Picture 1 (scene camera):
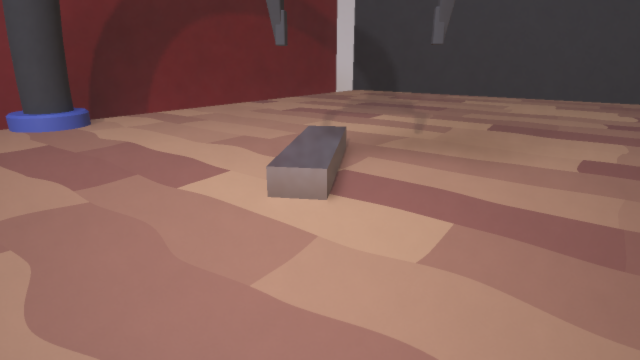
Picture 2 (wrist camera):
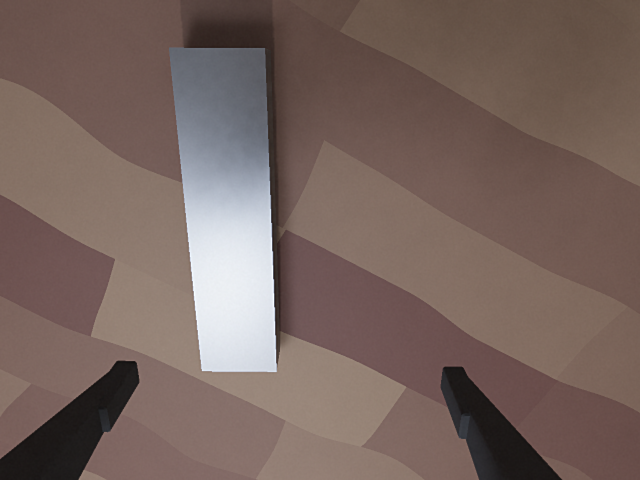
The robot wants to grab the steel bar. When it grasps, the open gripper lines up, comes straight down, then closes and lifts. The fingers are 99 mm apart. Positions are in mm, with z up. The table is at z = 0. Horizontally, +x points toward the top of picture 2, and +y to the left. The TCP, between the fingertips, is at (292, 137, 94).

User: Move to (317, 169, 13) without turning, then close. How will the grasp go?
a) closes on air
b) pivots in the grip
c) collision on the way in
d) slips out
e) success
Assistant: e

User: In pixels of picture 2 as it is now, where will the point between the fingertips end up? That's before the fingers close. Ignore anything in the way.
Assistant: (233, 224)

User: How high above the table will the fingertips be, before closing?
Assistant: 13 mm
